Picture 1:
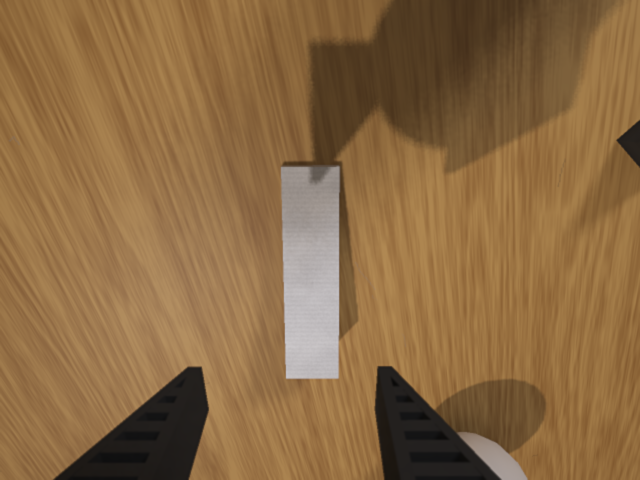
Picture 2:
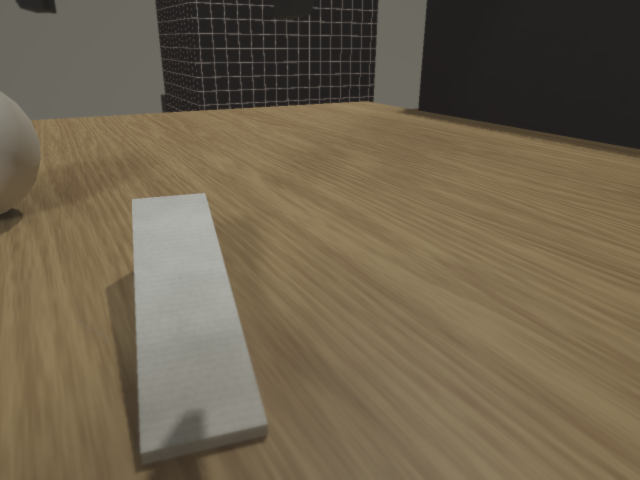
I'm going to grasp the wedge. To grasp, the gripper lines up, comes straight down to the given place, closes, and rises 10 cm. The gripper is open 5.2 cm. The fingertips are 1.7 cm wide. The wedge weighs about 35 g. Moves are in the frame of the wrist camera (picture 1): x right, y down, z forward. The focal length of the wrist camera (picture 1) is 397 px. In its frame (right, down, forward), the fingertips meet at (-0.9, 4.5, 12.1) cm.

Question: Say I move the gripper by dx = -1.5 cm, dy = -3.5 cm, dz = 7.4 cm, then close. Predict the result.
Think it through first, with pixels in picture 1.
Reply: Open fingertips: (217, 260) and (323, 260)
Their height above the table: 0.4 cm
Way in: a finger hits the wedge at (323, 288).
Answer: A finger hits the wedge on the way in.

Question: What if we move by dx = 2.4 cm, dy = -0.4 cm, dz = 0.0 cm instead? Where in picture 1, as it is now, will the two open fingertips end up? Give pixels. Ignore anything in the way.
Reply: (284, 374) and (454, 374)

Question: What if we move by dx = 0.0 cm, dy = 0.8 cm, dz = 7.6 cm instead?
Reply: (249, 347) and (354, 346)
